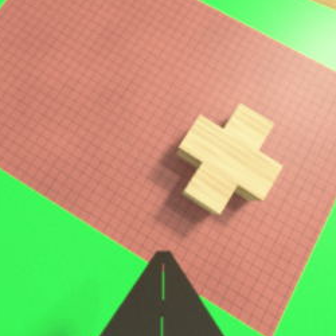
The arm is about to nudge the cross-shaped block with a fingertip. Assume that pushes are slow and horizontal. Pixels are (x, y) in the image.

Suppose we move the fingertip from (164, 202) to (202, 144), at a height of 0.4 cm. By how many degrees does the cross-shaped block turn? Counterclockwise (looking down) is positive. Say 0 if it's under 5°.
-28
